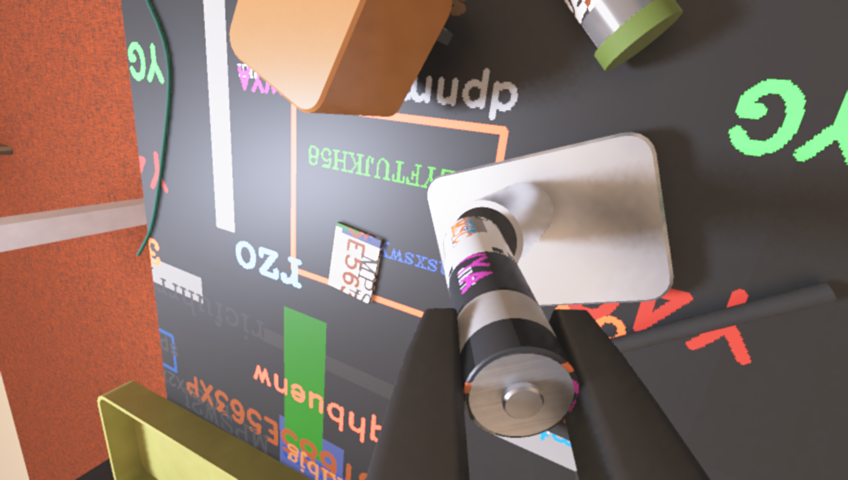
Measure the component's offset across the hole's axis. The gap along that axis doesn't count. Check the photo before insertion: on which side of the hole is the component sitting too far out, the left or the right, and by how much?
The left, 1.5 mm
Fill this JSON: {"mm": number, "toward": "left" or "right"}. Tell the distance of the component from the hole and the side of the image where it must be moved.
{"mm": 1.5, "toward": "right"}
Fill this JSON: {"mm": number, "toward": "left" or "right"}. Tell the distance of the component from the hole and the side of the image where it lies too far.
{"mm": 1.5, "toward": "left"}
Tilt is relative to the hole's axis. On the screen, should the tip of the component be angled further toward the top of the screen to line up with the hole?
No
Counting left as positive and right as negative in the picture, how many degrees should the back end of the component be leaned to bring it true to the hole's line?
27.3°
